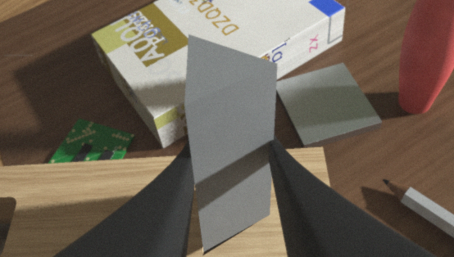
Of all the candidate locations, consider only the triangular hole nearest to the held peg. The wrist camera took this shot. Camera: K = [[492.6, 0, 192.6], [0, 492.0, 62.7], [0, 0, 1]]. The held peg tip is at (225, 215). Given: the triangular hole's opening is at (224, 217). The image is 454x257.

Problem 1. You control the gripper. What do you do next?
Swing the held peg's top 4 degrees left and 4 degrees towards the camera, pivoting on its lower end. Shift the held peg 0.6 mm left and 1.0 mm away from the camera. Then slide it straight in.
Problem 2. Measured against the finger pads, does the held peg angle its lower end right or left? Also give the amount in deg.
0 degrees
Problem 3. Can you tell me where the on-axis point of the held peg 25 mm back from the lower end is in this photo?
(223, 176)
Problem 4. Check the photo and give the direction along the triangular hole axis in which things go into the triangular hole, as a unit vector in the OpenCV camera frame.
[0.14, 0.68, 0.72]
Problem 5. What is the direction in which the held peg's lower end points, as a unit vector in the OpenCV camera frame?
[0.08, 0.74, 0.67]
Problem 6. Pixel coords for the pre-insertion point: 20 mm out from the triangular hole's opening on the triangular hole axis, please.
(219, 191)
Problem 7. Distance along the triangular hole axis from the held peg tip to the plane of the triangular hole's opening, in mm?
3.0 mm
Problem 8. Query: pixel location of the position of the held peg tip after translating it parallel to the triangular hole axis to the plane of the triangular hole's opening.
(226, 219)
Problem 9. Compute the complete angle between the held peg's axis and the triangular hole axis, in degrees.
6
